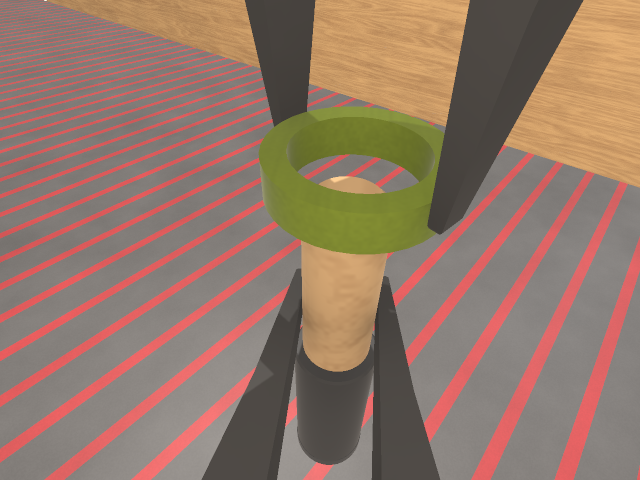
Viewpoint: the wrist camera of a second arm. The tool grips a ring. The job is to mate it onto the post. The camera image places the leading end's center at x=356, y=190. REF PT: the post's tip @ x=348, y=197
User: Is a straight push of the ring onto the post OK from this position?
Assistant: Yes. It's lined up and straight, so slide it straight on.
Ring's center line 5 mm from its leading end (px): x=358, y=167
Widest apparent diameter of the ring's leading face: 189 px
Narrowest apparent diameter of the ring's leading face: 111 px
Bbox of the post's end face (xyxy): [311, 176, 385, 221]
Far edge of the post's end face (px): x=350, y=176
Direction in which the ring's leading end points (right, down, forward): [-0.02, 0.73, 0.68]
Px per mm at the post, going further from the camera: 3.2
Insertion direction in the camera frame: [-0.02, 0.73, 0.68]
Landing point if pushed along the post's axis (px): x=355, y=193
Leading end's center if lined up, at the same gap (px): x=348, y=193
